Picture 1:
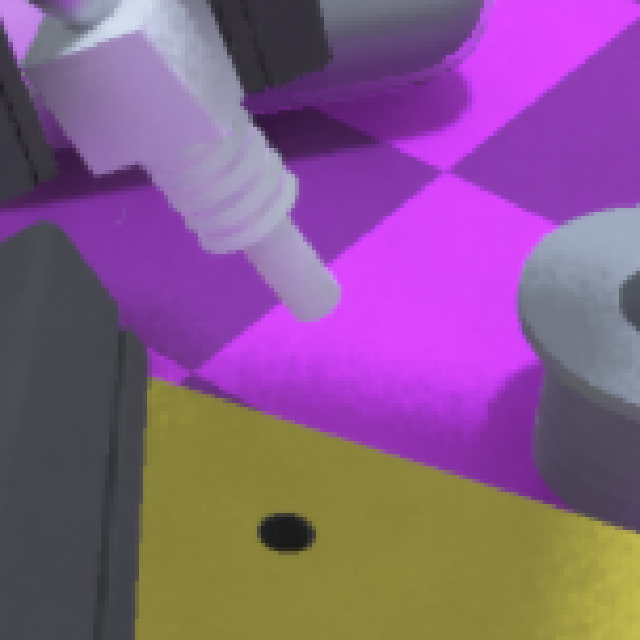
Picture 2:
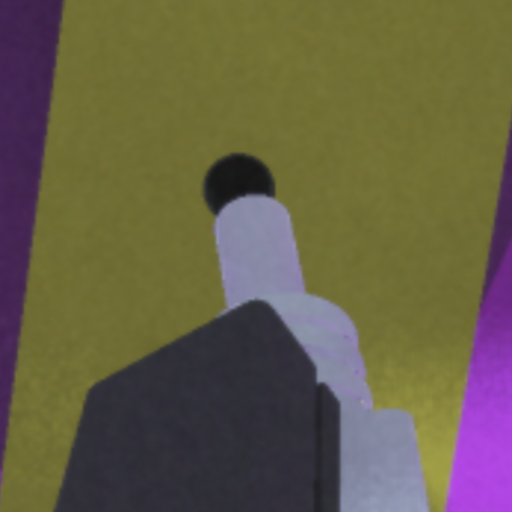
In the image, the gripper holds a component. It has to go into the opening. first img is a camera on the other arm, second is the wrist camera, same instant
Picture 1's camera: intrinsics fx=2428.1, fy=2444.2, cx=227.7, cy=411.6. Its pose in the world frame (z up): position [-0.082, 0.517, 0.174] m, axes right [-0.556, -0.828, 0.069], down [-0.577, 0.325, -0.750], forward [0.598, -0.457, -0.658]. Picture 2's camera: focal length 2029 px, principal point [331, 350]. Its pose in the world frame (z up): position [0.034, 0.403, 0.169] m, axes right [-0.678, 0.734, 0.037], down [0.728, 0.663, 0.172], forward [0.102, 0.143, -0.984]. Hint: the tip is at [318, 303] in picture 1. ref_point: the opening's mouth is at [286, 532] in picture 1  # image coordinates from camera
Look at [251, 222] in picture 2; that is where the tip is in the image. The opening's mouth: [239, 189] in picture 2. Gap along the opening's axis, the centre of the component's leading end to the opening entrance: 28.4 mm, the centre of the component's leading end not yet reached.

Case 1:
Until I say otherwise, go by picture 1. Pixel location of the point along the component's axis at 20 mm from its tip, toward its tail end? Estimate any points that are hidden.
[192, 137]
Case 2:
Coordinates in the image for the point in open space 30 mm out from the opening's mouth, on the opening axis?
[316, 280]
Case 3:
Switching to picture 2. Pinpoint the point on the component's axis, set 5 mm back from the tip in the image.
[262, 277]
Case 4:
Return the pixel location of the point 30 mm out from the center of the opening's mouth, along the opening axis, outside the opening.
[235, 234]
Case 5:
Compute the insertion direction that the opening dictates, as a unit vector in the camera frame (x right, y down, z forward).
[-0.04, -0.17, 0.98]
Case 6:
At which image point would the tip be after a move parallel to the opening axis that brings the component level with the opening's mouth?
[252, 181]
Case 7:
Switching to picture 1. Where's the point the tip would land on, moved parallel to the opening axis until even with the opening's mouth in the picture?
[289, 541]
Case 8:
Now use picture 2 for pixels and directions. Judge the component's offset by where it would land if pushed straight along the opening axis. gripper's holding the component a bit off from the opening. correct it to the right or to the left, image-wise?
to the left
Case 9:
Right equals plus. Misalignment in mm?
1.0 mm
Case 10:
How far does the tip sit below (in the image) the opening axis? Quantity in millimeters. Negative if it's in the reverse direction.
-0.6
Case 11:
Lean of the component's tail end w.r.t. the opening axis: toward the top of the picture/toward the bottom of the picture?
Down
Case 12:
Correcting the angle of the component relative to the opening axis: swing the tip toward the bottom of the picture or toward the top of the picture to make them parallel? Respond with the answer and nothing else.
Down
